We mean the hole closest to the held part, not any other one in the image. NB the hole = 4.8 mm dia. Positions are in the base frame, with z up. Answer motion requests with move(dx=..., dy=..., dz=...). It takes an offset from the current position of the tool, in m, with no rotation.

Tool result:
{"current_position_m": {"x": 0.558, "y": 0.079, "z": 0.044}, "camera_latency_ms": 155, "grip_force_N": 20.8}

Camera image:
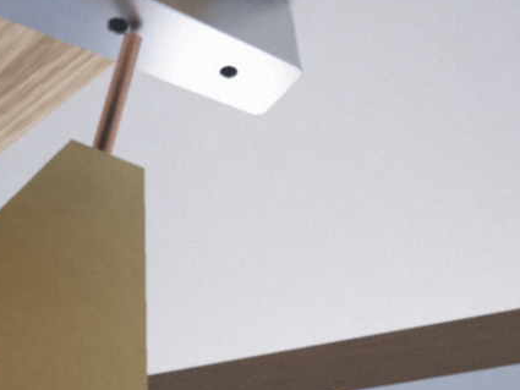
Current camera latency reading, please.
155 ms
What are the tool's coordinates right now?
{"x": 0.558, "y": 0.079, "z": 0.044}
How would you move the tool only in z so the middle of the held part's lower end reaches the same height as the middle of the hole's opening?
move(dx=0.000, dy=0.000, dz=-0.002)
